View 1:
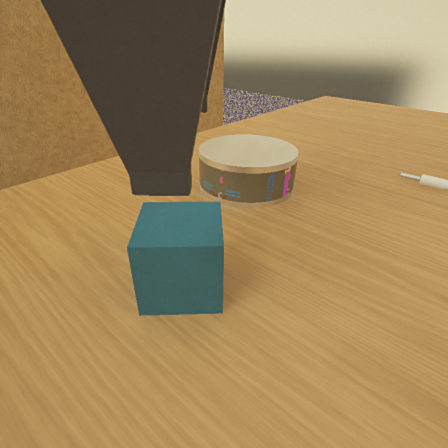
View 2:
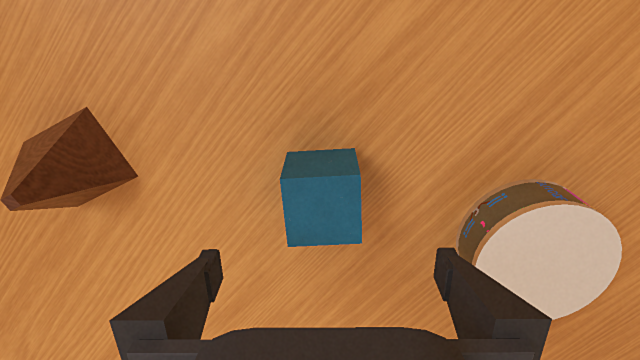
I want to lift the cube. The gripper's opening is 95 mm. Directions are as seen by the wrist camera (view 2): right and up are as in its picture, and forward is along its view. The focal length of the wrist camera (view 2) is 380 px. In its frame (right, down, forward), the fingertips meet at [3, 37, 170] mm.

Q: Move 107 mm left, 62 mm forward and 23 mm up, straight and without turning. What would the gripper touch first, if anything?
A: The cube
